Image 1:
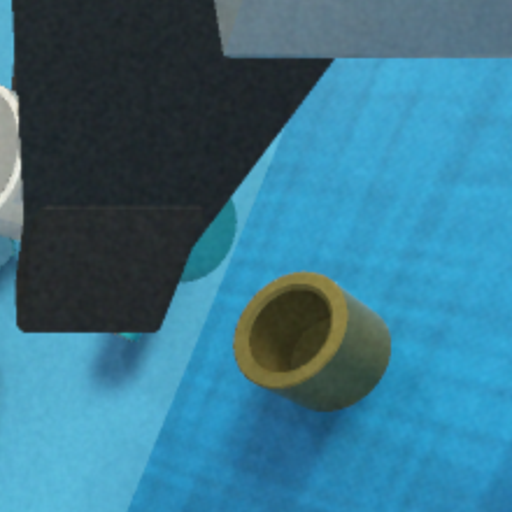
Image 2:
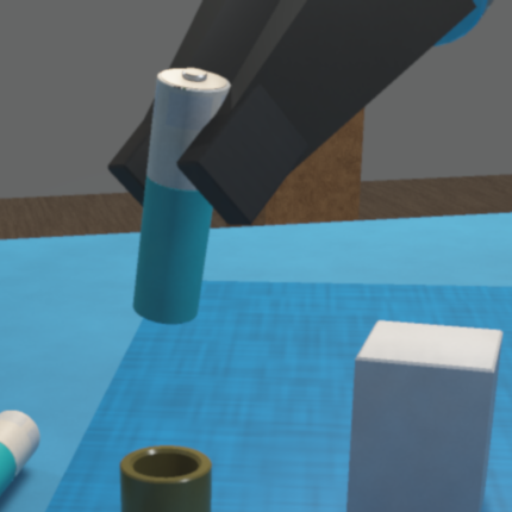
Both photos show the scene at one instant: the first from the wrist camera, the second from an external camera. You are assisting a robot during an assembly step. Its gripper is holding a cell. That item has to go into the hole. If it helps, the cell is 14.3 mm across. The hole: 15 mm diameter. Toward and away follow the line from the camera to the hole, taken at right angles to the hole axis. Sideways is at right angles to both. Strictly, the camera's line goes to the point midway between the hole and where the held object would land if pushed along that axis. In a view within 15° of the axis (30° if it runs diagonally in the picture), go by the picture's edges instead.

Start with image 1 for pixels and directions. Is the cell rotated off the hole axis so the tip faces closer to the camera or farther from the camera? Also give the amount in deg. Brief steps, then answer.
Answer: Tip at (192, 233)
30 mm back along its center line: (77, 192)
If it were straight, that would be at (63, 148)
The difference has a component of 29.2 px closer to the camera
At about 5.24 px/mm, that's 29.2 / 5.24 = 5.6 mm
Its tail end leans asin(5.6 / 30) = 11° that way, so its tip points farther from the camera
Answer: Farther, 11°
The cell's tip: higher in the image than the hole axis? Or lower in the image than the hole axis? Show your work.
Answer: Tip at (192, 233), hole at (286, 330)
Gap along the axis ≈ 34.1 mm
Pushed straight in, it lands at (296, 301)
Its miss has a component of 29.6 px up in the image
Scale that way ≈ 6.25 px/mm
Offset = 29.6 / 6.25 = 4.7 mm
Answer: Higher
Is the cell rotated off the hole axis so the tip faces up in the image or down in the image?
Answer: Up
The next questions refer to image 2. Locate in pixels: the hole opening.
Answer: (165, 462)
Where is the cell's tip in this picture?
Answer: (165, 310)
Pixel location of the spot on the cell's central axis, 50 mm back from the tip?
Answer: (194, 78)
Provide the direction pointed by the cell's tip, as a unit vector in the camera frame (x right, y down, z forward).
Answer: [-0.11, 0.82, 0.55]
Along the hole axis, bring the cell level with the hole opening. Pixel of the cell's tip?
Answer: (166, 453)
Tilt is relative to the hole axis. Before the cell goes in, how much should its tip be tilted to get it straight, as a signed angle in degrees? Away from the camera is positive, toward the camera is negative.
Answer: -10°
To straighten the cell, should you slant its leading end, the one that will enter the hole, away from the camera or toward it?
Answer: toward
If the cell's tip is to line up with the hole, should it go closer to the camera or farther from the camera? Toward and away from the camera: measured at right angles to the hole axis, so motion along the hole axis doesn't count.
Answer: Closer
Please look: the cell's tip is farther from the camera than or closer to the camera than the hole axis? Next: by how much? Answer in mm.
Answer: Farther, 5.0 mm
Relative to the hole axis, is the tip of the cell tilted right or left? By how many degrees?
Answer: Left, 7°
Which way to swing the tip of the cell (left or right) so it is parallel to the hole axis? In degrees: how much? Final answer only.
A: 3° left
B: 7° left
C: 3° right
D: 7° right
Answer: D
